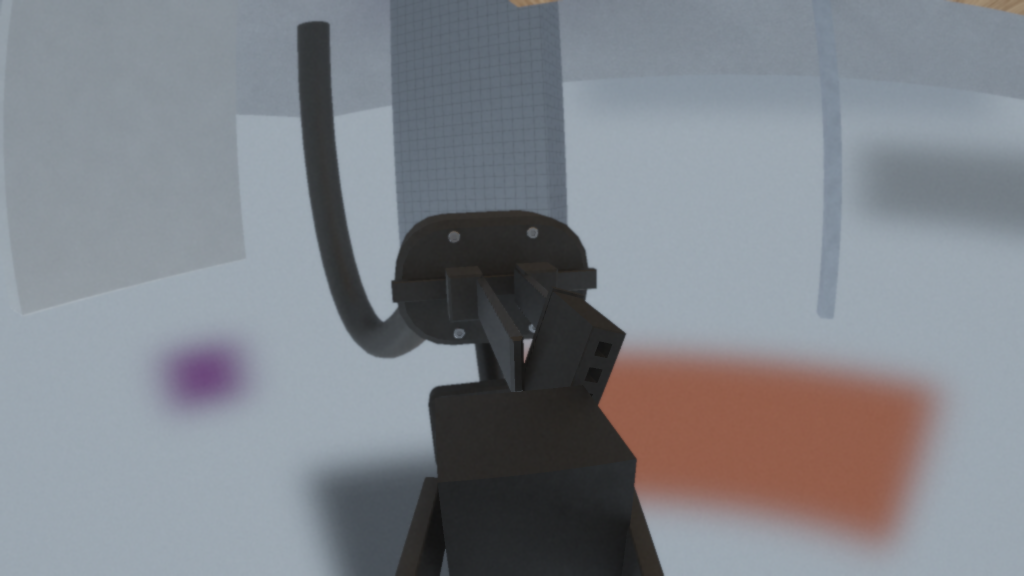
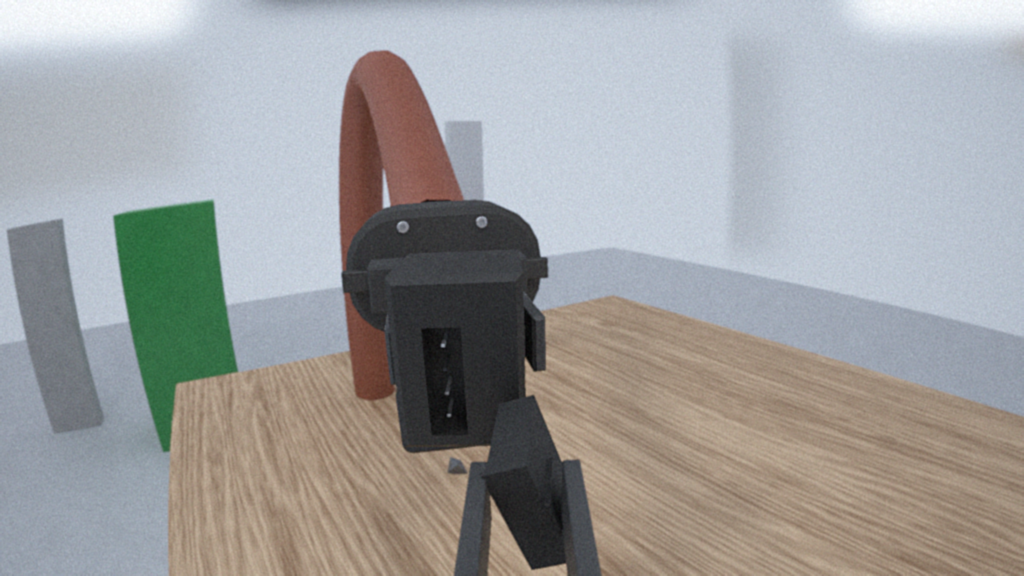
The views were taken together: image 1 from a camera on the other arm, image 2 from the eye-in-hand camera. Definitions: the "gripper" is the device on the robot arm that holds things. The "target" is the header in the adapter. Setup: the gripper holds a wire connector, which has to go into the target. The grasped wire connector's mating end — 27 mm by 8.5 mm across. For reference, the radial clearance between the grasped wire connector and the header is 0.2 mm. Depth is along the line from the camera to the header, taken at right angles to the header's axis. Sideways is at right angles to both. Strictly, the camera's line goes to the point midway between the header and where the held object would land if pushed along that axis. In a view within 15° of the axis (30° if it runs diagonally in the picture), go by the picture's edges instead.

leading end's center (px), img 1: (588, 387)
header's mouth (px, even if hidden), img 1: (497, 464)
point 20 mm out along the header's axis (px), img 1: (487, 423)
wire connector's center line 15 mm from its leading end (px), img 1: (564, 359)
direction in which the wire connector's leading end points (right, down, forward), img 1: [0.25, 0.28, -0.93]
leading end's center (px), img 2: (536, 443)
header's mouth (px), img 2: (445, 384)
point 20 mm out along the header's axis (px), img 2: (434, 426)
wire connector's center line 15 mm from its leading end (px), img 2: (532, 484)
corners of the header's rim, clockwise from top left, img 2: (420, 328), (460, 327), (468, 435), (431, 435)
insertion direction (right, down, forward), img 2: [-0.01, -0.24, 0.97]
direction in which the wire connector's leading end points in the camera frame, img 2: [0.10, -0.32, 0.94]
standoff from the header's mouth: 1 mm
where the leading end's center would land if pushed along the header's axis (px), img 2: (535, 441)
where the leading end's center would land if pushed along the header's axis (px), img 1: (590, 389)
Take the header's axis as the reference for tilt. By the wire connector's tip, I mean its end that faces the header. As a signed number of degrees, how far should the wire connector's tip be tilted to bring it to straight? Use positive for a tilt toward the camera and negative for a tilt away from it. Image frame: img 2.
-5°
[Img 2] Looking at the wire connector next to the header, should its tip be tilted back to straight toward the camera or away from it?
Its tip should be tilted back away from the camera.
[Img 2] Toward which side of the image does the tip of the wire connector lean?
Right
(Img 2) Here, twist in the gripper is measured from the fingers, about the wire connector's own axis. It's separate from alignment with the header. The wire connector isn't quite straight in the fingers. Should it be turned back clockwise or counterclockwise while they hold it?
It should be turned back clockwise, 19 degrees.
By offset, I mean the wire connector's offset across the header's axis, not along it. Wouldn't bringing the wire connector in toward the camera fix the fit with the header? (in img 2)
Yes
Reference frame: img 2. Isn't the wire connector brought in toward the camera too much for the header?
No
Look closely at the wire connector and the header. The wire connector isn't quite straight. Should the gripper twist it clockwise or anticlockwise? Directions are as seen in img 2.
clockwise
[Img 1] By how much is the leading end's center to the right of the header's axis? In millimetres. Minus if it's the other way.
25
